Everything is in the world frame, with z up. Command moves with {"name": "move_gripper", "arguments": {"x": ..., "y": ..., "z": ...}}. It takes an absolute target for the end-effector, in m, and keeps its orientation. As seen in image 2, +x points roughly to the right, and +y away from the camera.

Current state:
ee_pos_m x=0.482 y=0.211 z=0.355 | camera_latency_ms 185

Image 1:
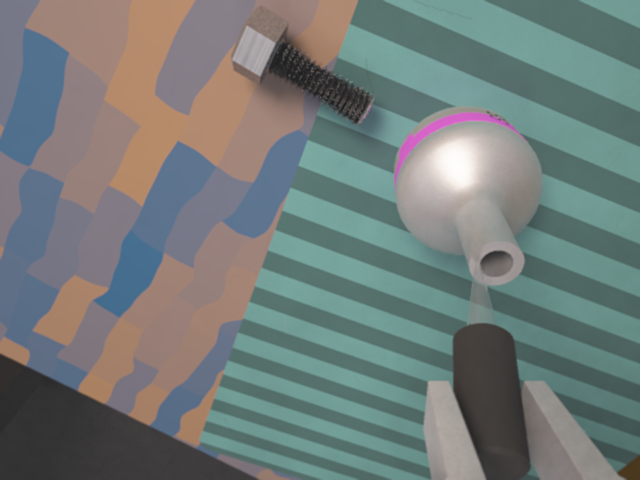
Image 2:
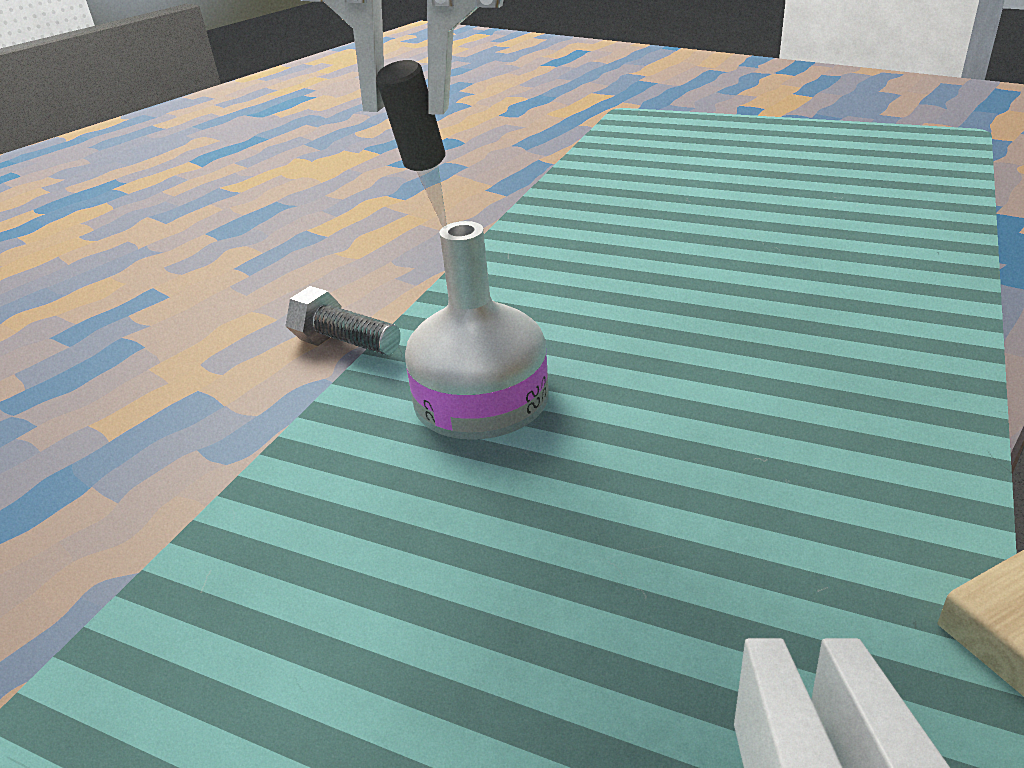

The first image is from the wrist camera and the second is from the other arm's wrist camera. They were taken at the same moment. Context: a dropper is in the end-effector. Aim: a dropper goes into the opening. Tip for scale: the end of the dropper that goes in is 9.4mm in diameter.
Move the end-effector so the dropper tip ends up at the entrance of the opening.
{"name": "move_gripper", "arguments": {"x": 0.488, "y": 0.210, "z": 0.353}}
